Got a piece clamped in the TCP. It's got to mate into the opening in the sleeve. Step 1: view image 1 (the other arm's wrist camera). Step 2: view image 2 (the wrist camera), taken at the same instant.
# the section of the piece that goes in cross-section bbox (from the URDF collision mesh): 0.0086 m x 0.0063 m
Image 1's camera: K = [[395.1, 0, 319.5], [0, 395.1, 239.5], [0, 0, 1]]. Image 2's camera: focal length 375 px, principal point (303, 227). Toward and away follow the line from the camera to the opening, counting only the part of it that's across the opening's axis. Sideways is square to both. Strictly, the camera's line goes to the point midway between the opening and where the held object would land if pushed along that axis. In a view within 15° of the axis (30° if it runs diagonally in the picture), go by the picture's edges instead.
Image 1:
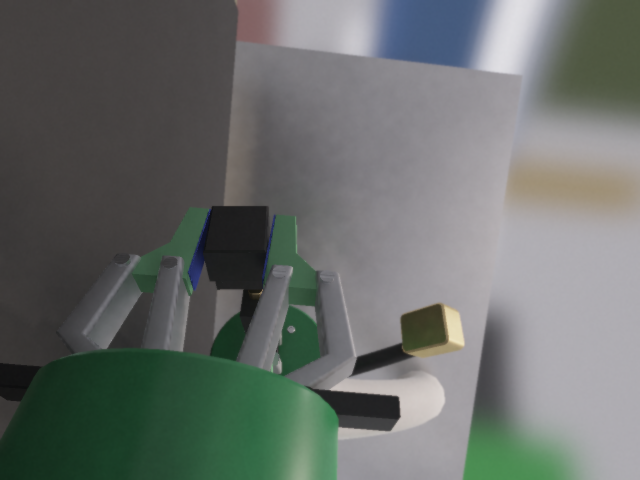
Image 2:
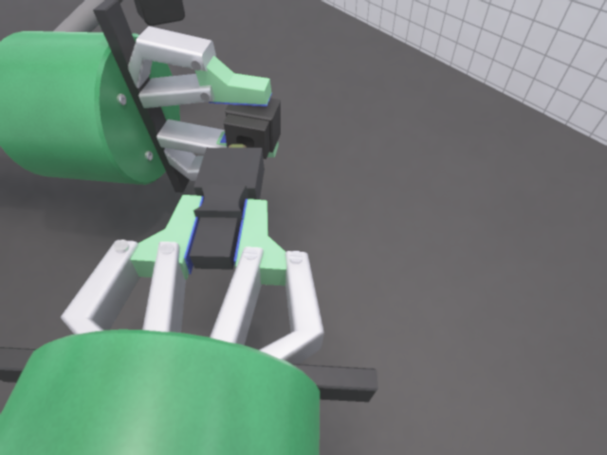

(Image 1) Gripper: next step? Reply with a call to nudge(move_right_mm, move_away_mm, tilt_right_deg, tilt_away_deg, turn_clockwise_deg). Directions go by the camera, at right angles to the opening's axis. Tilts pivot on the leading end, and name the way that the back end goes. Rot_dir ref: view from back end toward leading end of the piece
nudge(-4.3, 0.1, -3, -9, 4)

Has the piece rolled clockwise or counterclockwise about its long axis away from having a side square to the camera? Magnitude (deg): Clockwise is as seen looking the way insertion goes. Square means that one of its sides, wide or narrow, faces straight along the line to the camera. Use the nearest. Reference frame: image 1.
17.6° counterclockwise
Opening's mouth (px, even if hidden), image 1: (243, 269)
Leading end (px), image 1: (255, 284)
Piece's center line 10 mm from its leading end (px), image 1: (258, 294)
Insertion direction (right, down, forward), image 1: [0.06, -0.68, -0.73]
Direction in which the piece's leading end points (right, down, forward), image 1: [0.04, -0.54, -0.84]
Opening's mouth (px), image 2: (245, 142)
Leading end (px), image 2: (238, 150)
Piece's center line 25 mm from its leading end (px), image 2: (229, 188)
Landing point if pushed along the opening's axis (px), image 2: (245, 134)
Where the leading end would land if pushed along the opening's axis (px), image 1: (254, 268)

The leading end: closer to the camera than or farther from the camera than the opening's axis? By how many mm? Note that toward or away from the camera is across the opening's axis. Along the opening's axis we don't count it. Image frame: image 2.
4.1 mm closer

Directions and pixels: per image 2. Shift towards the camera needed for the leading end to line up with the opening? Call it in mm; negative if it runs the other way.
-4.1
